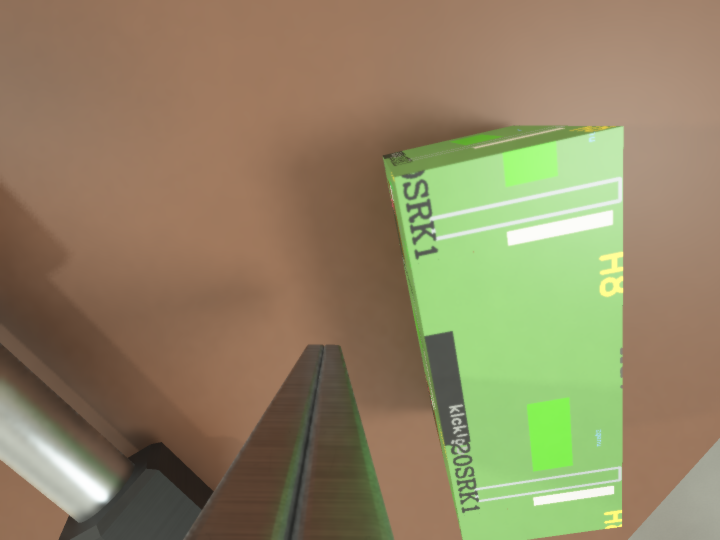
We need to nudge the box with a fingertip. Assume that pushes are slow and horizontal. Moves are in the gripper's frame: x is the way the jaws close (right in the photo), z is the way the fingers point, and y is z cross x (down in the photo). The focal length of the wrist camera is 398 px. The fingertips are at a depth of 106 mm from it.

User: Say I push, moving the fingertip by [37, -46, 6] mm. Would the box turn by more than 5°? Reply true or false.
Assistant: true

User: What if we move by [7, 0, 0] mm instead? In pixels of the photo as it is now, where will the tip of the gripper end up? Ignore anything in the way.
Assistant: [352, 356]

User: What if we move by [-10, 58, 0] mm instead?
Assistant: [300, 493]

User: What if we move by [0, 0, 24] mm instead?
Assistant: [331, 308]

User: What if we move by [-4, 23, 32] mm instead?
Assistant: [323, 349]

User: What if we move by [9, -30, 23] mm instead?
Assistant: [360, 219]

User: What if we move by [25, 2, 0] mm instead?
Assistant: [417, 363]

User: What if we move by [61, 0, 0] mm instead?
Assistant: [553, 359]
